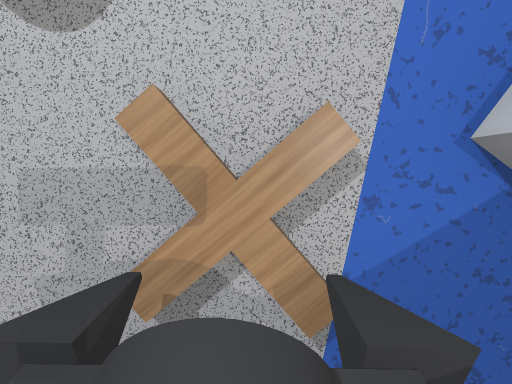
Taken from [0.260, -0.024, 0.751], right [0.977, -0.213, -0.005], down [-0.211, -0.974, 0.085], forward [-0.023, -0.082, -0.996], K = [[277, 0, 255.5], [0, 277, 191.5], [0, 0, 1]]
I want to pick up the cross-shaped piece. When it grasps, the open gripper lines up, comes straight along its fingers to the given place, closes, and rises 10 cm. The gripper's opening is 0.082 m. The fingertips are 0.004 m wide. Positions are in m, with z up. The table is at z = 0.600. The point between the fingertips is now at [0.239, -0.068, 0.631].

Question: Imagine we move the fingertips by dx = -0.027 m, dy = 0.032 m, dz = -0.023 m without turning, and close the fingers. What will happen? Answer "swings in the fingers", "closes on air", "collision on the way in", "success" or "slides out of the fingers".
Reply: collision on the way in

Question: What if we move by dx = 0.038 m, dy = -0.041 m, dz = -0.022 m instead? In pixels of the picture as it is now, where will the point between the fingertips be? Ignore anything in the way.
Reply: [322, 319]

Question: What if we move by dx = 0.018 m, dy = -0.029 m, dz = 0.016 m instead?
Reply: [290, 353]

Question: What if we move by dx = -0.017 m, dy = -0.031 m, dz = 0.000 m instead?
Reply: [211, 347]

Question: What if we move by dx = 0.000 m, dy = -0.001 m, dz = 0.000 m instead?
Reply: [234, 277]

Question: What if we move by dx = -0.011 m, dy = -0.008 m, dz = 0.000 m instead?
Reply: [214, 298]

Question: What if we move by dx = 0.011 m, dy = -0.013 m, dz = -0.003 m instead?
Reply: [264, 295]

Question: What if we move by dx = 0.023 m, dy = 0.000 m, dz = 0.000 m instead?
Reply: [284, 265]
